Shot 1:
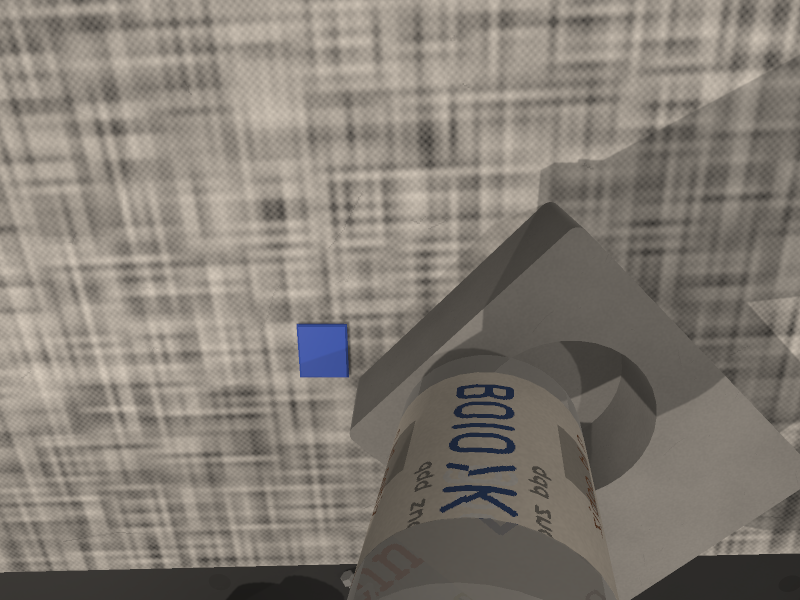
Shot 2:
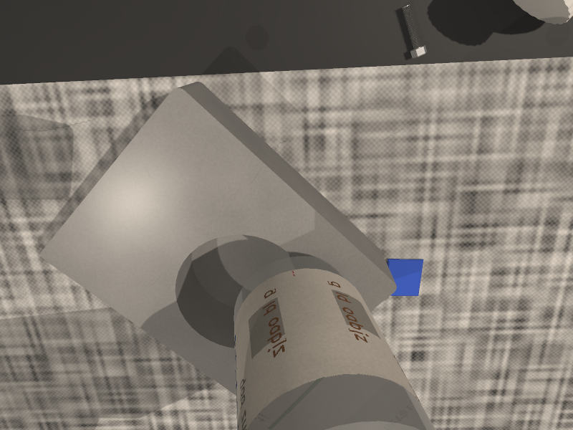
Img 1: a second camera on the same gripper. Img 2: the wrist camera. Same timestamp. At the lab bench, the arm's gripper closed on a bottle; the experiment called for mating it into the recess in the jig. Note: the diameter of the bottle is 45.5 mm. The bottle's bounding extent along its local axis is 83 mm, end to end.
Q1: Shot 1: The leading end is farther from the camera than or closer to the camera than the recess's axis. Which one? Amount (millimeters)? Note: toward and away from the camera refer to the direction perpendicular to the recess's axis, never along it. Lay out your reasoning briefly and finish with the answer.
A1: Shot 1: leading end at (488, 429), recess at (562, 424)
Shot 2: leading end at (296, 309), recess at (241, 295)
Let g be the gap along the axis, d the offset away from shot 1's camera, and s the offset to the right in shot 1
s ≈ -18.7 mm
In shot 1 it looks -5.0 mm out along the axis: 0.6 g + 0.8 d + 0.08 s = -5.0
In shot 2 it looks 1.2 mm out along the axis: 0.55 g - 0.7 d + 0.44 s = 1.2
Solving: g = 5.9 mm, d = -8.8 mm
Answer: Closer, 8.8 mm
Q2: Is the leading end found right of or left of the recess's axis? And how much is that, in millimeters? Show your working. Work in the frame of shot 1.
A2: Leading end at (488, 429), recess at (562, 424)
Gap along the axis ≈ 5.8 mm
Pushed straight in, it lands at (486, 417)
Its miss has a component of 70.2 px left
Scale that way ≈ 3.75 px/mm
Offset = 70.2 / 3.75 = 18.7 mm
Answer: Left, 18.7 mm
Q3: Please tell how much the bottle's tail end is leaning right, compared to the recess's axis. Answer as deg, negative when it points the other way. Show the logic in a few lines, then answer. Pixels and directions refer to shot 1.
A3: Leading end at (488, 429)
30 mm back along its center line: (485, 511)
If it were straight, that would be at (507, 513)
The difference has a component of 20.3 px left
At about 4.73 px/mm, that's 20.3 / 4.73 = 4.3 mm
Its tail end leans asin(4.3 / 30) = 8° that way, so its leading end points right
Answer: -8
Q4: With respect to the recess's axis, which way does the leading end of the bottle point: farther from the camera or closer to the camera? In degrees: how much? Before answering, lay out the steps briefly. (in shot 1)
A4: Leading end at (488, 429)
30 mm back along its center line: (485, 511)
If it were straight, that would be at (507, 513)
The difference has a component of 5.9 px closer to the camera
At about 3.78 px/mm, that's 5.9 / 3.78 = 1.6 mm
Its tail end leans asin(1.6 / 30) = 3° that way, so its leading end points farther from the camera
Answer: Farther, 3 deg
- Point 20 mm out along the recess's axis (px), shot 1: (583, 472)
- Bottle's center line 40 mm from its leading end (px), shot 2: (320, 394)
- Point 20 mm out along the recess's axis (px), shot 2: (234, 328)
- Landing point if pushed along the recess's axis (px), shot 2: (296, 300)
